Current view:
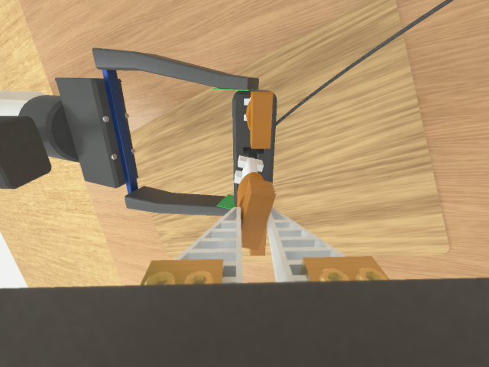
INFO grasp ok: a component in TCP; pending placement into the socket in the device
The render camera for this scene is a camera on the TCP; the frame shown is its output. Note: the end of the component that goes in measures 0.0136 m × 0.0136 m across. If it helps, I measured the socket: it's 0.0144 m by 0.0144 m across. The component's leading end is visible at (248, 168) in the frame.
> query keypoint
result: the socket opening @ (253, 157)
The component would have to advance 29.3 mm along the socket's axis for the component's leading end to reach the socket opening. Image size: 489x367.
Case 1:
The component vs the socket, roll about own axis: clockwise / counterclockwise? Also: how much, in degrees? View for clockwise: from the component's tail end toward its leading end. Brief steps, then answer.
Across its leading end, its midline runs from (237, 165) to (258, 170)
Matched to the socket, that would run from (237, 168) to (258, 168)
So it's rolled about 13° clockwise
Answer: Clockwise, 13°
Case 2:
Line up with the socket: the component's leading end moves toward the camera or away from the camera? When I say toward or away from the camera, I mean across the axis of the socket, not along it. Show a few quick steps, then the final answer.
Leading end at (248, 168), socket at (253, 157)
Gap along the axis ≈ 29.3 mm
Pushed straight in, it lands at (246, 153)
Its miss has a component of 4.4 px toward the camera
Scale that way ≈ 1.35 px/mm
Offset = 4.4 / 1.35 = 3.3 mm
Answer: Away
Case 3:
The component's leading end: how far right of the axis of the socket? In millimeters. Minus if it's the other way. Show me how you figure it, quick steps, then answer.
Leading end at (248, 168), socket at (253, 157)
Gap along the axis ≈ 29.3 mm
Pushed straight in, it lands at (246, 153)
Its miss has a component of 6.5 px left
Scale that way ≈ 1.41 px/mm
Offset = 6.5 / 1.41 = 4.6 mm
Answer: -4.6
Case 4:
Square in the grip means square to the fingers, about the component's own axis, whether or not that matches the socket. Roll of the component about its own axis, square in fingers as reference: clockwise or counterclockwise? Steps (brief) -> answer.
Across its leading end, its midline runs from (237, 165) to (258, 170)
Square in the fingers, that would run from (237, 168) to (258, 168)
So it's rolled about 13° clockwise
Answer: Clockwise
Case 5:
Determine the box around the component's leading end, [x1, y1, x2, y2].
[235, 155, 260, 179]
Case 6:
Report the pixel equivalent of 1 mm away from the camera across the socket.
1.3
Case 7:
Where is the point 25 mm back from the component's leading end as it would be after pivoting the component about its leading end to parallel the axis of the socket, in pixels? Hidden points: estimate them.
(250, 185)
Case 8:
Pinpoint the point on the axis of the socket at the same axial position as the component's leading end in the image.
(256, 171)
